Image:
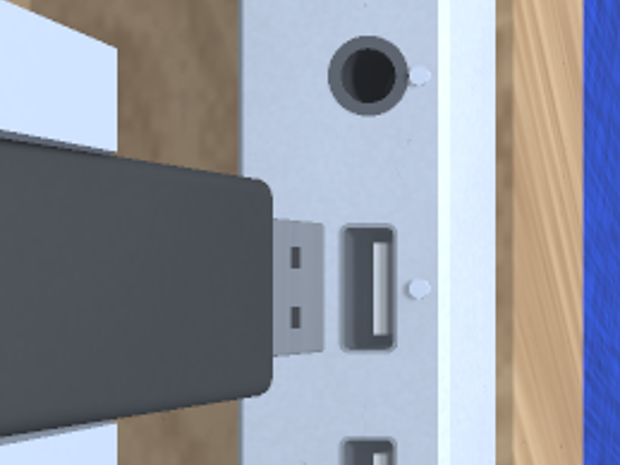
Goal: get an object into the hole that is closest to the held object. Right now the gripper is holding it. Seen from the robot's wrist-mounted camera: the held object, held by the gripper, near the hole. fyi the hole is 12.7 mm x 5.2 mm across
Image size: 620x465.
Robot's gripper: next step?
It's lined up and straight, so guide it straight in.

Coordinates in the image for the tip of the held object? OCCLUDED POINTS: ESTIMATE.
[301, 287]

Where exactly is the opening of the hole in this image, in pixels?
[368, 288]

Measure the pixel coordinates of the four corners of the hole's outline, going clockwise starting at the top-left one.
[343, 227], [393, 227], [393, 349], [343, 349]

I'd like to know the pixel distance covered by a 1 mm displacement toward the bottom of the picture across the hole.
9.6

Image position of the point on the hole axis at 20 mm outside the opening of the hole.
[270, 288]

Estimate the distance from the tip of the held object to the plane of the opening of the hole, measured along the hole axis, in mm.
14.4 mm

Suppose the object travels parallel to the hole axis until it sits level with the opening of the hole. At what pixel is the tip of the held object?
[368, 287]

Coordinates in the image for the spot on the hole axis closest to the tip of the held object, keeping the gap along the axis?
[301, 288]

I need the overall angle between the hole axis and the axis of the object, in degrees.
0 degrees
